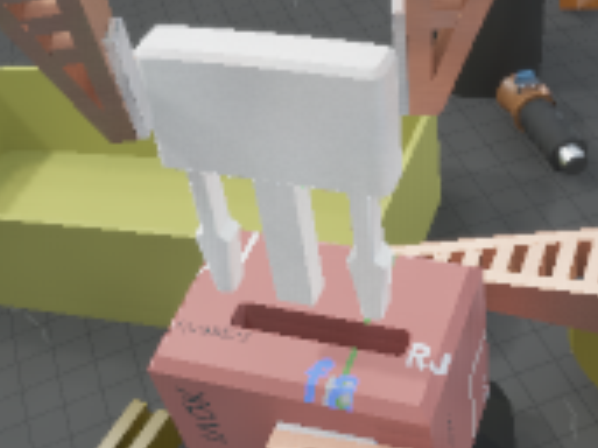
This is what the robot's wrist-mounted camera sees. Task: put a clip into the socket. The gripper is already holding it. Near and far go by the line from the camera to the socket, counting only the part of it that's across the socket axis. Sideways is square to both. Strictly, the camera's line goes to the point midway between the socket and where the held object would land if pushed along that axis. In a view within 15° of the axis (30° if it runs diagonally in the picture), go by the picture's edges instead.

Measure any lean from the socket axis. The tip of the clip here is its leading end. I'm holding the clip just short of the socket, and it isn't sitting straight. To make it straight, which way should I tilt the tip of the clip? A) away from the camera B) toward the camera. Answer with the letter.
A
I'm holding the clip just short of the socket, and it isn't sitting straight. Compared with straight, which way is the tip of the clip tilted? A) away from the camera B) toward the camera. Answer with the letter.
B
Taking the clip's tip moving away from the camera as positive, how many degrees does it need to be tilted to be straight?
3°
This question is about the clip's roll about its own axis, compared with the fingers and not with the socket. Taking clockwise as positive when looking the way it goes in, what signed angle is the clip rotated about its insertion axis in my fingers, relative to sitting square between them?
19°
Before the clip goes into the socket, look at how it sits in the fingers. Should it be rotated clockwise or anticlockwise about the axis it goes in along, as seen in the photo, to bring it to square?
It should be rotated anticlockwise.
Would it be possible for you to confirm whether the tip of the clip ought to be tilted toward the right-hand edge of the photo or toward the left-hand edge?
It ought to be tilted toward the right-hand edge.
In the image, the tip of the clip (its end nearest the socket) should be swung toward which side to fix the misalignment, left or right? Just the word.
right
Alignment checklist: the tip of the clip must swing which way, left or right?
right
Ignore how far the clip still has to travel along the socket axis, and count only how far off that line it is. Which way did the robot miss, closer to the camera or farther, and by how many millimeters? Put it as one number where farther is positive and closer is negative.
-4.3 mm
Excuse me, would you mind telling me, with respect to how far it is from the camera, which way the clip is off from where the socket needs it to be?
Too near the camera
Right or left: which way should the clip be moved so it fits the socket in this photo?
right
